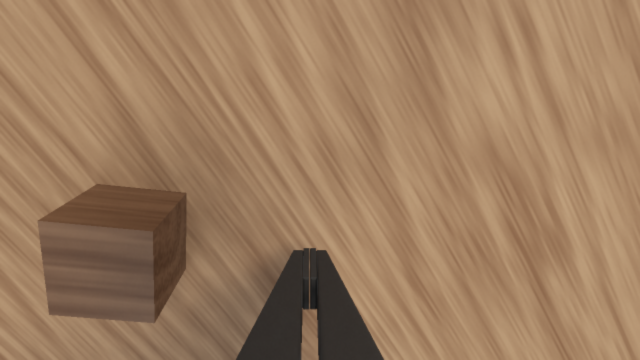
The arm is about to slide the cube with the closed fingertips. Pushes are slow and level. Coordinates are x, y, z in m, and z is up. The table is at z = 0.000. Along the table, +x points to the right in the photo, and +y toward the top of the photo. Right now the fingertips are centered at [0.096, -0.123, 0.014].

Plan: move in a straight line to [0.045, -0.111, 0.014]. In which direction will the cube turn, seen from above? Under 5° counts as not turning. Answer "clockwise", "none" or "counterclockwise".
counterclockwise

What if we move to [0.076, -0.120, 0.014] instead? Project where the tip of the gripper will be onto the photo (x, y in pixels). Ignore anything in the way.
[247, 252]
